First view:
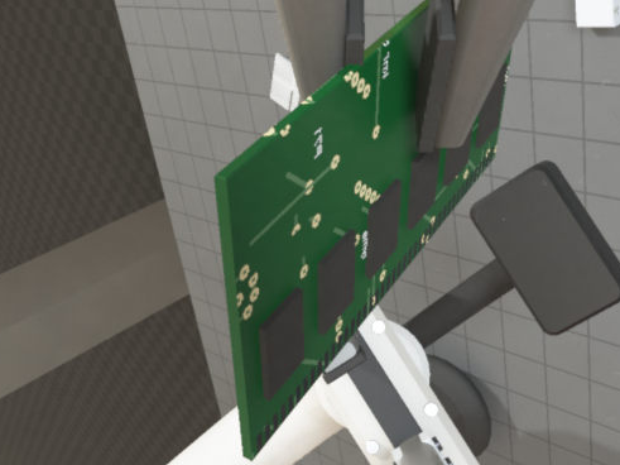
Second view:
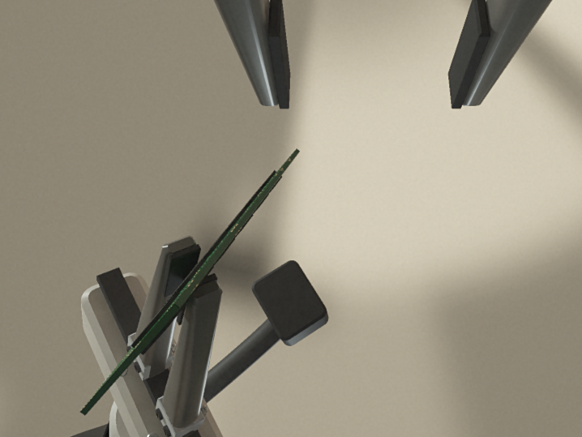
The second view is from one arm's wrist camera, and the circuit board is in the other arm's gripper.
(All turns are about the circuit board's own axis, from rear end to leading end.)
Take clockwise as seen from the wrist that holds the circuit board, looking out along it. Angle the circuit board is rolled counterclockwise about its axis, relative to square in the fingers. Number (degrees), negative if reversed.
-30.9
